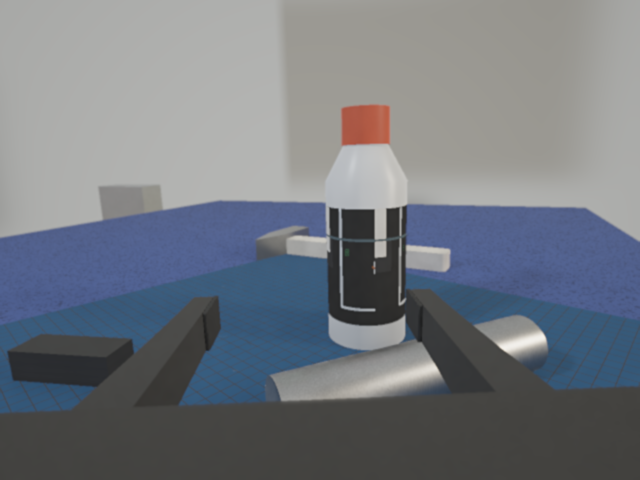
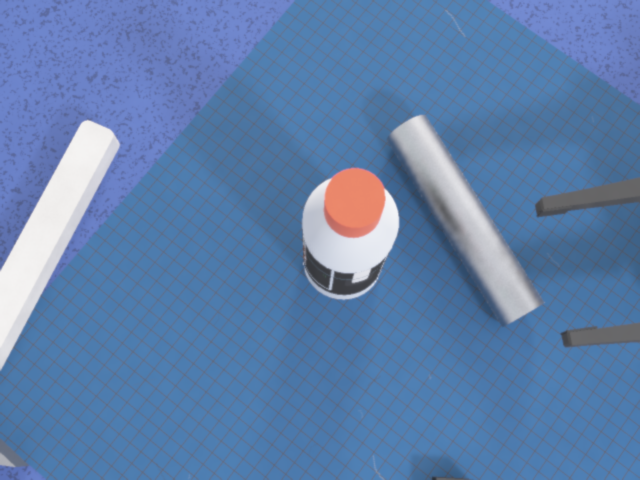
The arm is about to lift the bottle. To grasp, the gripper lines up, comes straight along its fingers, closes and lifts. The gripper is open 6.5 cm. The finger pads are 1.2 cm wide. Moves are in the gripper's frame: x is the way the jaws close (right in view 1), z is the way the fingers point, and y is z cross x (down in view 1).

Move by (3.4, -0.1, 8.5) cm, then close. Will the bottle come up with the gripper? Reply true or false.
false
